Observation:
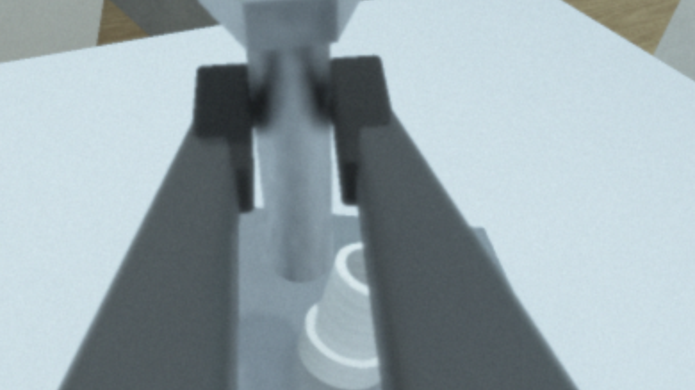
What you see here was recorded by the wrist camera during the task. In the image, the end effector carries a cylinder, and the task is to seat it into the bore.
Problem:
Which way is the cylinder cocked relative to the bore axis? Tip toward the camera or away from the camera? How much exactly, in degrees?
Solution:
Away, 23.4 deg
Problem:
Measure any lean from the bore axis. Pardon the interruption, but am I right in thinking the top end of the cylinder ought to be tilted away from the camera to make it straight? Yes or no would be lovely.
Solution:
Yes
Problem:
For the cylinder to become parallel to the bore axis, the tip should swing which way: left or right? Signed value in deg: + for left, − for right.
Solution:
9.5
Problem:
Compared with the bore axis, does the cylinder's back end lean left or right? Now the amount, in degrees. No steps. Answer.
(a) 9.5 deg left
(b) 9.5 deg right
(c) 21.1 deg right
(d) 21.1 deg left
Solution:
a
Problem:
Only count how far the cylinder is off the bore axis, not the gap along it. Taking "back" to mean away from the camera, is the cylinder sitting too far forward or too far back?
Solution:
too far forward
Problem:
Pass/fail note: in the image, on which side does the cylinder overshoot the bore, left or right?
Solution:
Left
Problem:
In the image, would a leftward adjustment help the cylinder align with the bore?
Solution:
No
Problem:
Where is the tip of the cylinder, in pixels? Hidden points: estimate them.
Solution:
[301, 256]
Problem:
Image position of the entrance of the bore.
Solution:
[374, 268]
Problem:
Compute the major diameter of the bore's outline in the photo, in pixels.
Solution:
62 px
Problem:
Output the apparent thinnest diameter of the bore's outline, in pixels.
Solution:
38 px
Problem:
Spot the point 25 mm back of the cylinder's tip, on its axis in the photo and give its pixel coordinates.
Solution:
[296, 187]
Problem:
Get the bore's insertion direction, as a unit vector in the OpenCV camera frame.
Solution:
[-0.25, 0.82, 0.52]
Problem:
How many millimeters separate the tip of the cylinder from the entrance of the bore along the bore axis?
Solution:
4.8 mm
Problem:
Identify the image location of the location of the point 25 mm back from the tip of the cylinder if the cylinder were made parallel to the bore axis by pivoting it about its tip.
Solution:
[333, 157]
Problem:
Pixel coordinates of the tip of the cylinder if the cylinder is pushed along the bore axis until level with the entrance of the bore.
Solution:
[295, 274]
